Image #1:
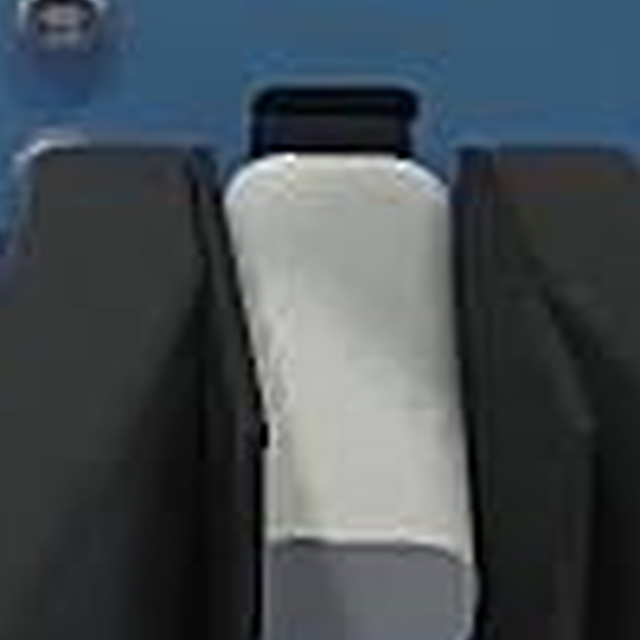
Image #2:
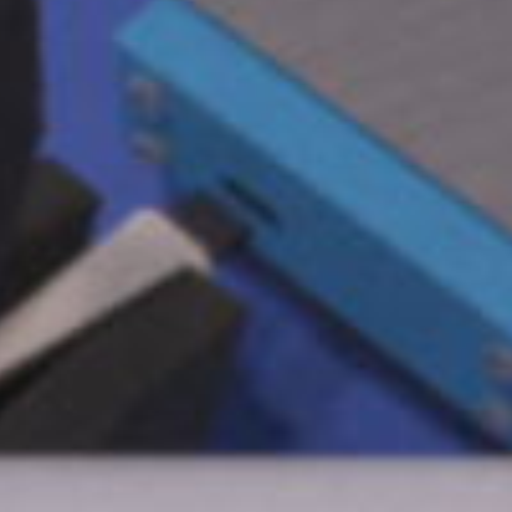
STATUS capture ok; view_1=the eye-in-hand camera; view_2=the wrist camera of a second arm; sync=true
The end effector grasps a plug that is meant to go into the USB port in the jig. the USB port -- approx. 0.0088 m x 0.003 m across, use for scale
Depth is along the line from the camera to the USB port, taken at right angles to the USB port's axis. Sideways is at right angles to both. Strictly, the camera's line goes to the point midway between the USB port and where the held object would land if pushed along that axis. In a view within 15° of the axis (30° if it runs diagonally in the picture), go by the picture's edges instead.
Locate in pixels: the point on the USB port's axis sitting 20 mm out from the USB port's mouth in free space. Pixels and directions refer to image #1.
(359, 372)
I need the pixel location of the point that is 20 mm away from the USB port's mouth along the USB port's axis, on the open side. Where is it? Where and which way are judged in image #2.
(118, 323)
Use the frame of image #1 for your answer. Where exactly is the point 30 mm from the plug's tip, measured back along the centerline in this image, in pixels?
(347, 534)
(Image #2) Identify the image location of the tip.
(226, 212)
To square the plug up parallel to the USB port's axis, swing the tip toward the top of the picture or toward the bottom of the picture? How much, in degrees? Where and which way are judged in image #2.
up, 2.6°
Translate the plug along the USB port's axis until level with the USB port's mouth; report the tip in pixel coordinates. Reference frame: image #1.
(326, 92)
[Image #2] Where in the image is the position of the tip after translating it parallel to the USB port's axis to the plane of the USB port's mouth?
(247, 194)
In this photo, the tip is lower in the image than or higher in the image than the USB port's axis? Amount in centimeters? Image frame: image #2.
higher, 0.1 cm
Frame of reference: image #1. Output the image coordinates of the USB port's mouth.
(335, 108)
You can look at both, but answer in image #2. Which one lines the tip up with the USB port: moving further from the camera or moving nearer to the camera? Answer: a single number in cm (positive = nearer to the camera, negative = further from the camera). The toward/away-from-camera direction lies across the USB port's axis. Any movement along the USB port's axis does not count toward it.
-0.1
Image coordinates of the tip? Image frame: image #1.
(330, 131)
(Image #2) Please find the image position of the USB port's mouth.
(251, 202)
